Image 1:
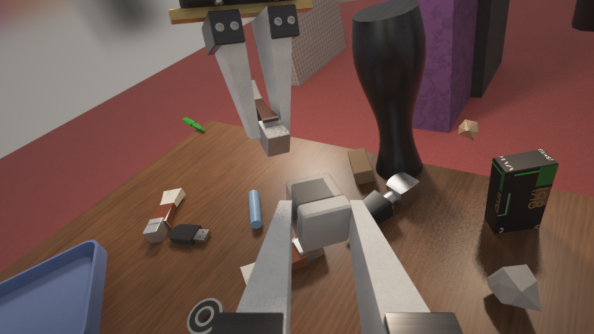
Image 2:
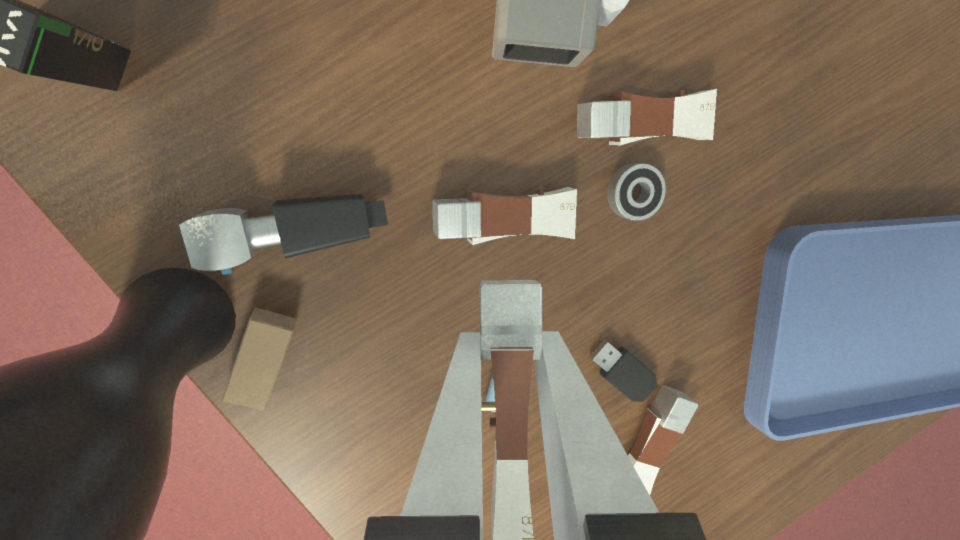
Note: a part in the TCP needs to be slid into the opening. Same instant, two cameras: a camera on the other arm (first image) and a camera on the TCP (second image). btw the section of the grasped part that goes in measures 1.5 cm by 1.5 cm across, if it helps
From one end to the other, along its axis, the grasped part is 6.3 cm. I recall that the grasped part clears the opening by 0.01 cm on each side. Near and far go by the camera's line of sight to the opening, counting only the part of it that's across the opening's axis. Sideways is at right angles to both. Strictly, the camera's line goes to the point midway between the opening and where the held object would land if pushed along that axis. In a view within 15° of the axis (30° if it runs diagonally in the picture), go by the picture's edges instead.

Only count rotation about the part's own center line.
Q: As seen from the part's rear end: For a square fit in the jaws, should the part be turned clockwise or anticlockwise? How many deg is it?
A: 0.8° clockwise
